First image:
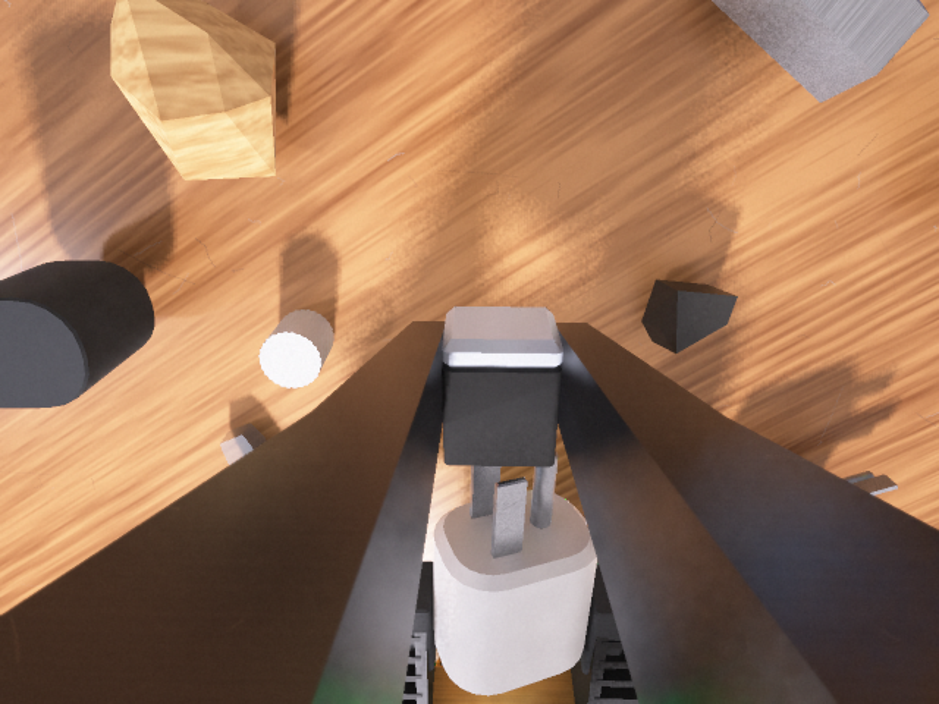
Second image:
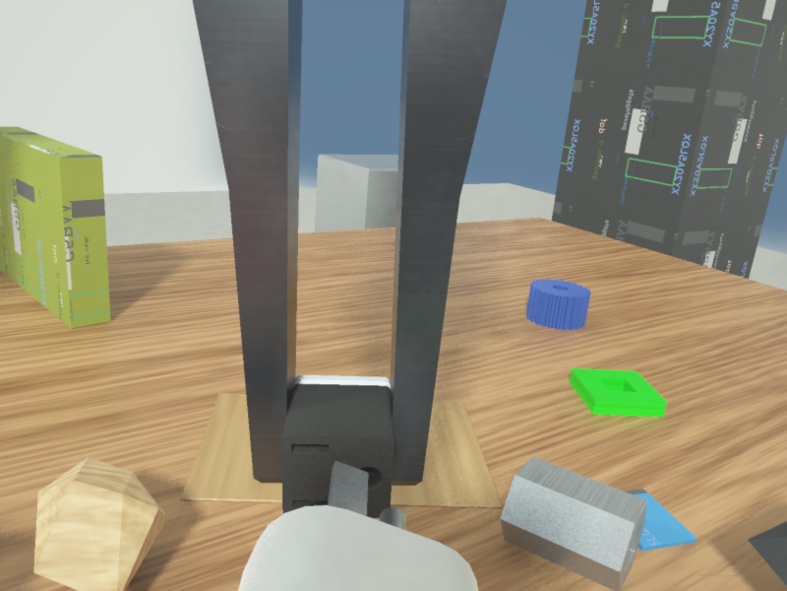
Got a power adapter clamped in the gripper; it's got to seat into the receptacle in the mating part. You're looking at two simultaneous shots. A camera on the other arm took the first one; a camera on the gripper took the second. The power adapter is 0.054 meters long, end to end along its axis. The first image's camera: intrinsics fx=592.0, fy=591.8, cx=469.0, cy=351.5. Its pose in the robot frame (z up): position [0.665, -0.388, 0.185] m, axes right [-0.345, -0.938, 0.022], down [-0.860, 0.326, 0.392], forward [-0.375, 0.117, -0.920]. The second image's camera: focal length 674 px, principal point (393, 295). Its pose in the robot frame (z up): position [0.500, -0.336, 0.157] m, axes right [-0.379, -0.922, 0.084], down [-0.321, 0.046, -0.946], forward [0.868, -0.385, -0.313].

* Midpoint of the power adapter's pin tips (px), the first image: (521, 457)
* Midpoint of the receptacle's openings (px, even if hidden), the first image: (498, 437)
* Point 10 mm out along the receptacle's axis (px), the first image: (496, 478)
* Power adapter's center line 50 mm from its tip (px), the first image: (508, 629)
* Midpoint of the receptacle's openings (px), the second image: (337, 478)
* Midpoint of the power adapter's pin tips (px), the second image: (363, 505)
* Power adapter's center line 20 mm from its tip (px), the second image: (358, 588)
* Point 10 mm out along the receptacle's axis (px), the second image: (334, 513)
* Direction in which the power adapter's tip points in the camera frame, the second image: [-0.01, -0.35, 0.94]
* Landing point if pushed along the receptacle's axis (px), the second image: (363, 485)
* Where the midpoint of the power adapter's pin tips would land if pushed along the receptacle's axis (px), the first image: (522, 434)
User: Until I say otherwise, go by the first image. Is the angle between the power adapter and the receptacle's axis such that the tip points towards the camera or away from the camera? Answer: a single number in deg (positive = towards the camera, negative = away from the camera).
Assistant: -1.2
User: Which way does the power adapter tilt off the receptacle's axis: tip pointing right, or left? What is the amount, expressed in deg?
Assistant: Right, 1.2°
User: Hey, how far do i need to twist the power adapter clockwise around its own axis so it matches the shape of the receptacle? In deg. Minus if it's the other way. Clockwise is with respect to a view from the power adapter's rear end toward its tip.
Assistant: -21.3
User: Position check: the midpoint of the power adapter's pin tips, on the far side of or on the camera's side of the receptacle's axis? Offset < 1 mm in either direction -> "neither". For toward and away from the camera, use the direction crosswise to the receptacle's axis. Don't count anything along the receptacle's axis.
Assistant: Far side
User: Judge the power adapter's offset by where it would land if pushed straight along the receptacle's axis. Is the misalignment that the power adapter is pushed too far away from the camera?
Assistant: Yes
